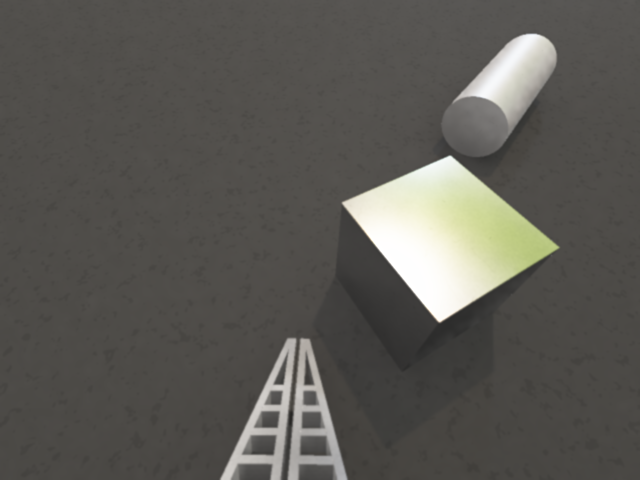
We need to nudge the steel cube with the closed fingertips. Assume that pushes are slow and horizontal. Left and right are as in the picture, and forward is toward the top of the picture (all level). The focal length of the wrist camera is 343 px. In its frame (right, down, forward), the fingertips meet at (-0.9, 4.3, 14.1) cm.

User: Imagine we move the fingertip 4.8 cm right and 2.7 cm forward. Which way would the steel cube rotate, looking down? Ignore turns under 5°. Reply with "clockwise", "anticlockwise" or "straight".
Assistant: straight
